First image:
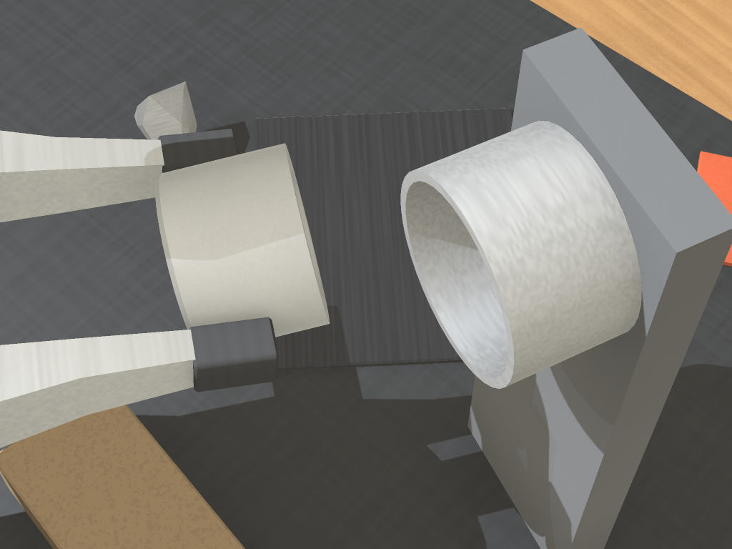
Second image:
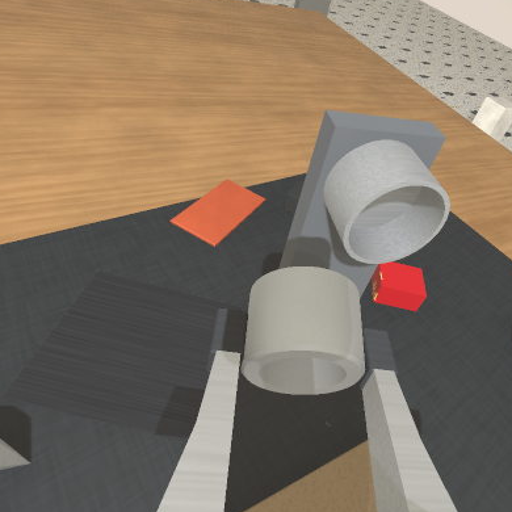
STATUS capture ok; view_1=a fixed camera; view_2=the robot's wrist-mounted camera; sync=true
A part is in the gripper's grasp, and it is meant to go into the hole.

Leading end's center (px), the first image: [307, 233]
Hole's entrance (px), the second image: [397, 226]
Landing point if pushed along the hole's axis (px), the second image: [295, 267]

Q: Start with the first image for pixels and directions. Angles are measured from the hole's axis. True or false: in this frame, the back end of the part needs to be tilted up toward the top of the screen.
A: False

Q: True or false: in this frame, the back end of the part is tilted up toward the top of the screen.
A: True
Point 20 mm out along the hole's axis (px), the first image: [346, 326]
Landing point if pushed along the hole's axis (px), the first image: [367, 209]
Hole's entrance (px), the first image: [454, 280]
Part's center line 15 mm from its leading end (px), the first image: [230, 252]
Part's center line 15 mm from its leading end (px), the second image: [303, 341]

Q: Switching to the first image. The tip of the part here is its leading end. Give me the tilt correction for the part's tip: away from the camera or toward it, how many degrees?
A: Away from the camera, 14°

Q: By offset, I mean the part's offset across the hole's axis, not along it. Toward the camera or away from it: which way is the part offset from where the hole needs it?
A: Away

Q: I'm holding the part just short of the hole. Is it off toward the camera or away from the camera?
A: It's off away from the camera.
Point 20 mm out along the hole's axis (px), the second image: [423, 270]
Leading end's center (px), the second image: [304, 297]
